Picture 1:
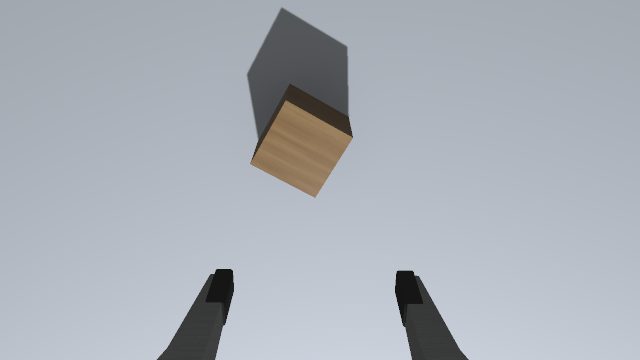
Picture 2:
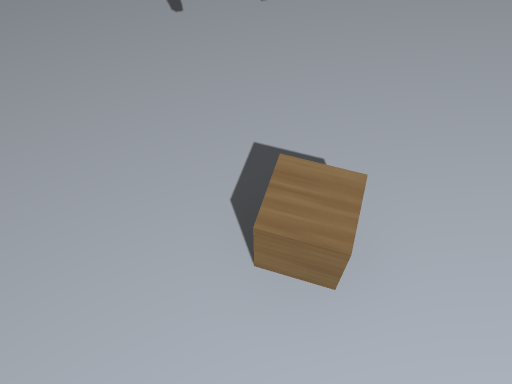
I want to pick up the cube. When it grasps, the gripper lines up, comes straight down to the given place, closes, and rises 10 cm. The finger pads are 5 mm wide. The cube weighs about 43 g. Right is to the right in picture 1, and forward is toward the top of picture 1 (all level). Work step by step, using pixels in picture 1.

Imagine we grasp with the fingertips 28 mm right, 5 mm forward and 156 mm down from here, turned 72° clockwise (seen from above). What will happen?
Open fingertips: (352, 80) and (374, 158)
Their height above the table: 18 mm
Way in: clear.
Between the pads: nothing. They close 5 mm to the side of it.
Answer: The fingers miss it, and close on air.
